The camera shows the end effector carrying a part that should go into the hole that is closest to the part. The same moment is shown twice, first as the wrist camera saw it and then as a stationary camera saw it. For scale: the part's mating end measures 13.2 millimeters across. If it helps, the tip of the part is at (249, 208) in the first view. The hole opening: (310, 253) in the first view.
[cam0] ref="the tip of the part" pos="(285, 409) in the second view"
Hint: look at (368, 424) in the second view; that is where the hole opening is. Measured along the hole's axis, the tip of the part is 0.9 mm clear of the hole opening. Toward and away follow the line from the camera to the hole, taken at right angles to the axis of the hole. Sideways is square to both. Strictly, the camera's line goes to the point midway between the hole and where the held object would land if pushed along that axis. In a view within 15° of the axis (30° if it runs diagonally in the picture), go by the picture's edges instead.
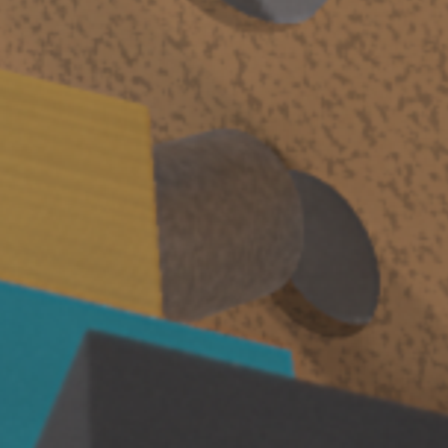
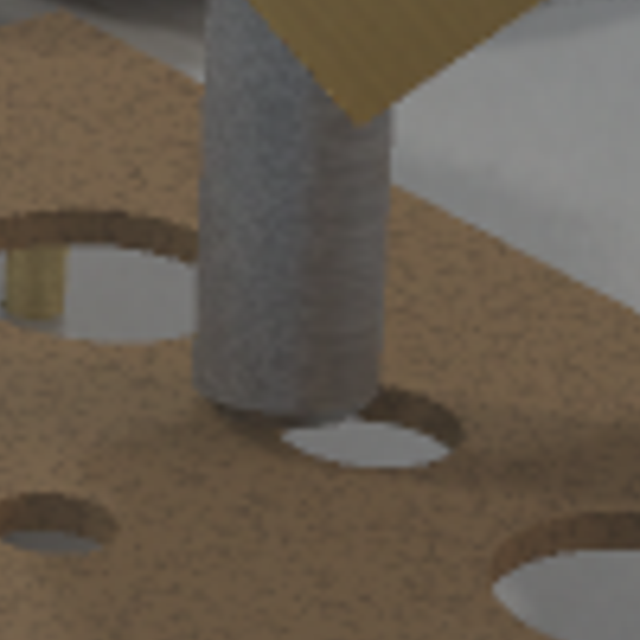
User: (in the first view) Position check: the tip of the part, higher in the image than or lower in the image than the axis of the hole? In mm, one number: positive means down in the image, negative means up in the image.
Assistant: -5.2
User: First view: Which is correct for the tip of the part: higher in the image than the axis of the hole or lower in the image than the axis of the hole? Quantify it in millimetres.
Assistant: 5.2 mm higher
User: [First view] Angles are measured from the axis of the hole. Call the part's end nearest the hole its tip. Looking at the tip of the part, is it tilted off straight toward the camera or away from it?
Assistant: Away
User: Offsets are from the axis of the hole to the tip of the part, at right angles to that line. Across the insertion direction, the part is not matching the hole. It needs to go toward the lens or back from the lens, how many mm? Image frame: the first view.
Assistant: Toward the lens, 2.8 mm.
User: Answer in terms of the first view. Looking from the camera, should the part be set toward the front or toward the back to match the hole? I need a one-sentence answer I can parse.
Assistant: It should be set toward the front.
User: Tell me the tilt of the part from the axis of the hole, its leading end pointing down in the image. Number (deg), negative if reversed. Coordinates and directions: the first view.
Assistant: 6
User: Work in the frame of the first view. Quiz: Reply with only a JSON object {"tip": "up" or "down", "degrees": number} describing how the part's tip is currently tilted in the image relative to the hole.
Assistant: {"tip": "down", "degrees": 6}
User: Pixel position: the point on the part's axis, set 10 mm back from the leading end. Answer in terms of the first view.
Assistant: (172, 232)
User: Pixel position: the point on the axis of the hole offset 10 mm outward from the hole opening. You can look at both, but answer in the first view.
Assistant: (231, 299)
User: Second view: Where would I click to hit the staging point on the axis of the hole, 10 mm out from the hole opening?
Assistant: (381, 299)
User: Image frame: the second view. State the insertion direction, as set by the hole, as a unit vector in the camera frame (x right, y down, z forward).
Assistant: [0.01, 0.89, 0.45]
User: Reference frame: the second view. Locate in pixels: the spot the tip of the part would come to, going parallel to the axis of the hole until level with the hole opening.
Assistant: (283, 420)
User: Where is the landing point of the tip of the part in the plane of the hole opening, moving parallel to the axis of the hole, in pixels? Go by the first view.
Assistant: (257, 204)
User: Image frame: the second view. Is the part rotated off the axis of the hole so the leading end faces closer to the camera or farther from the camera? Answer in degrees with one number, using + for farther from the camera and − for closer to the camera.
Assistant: -9
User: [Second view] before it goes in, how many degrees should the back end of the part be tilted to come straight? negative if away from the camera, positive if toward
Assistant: +9°
